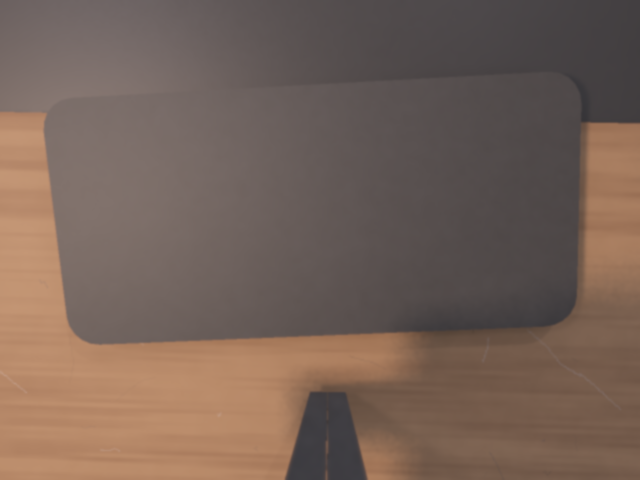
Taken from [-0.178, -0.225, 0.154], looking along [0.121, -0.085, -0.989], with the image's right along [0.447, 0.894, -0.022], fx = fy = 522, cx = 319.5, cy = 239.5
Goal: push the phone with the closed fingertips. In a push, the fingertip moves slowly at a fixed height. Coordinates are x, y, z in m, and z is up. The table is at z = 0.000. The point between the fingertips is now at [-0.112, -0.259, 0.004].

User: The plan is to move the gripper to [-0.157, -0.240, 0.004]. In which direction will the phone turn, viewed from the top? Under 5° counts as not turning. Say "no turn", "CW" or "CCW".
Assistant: no turn
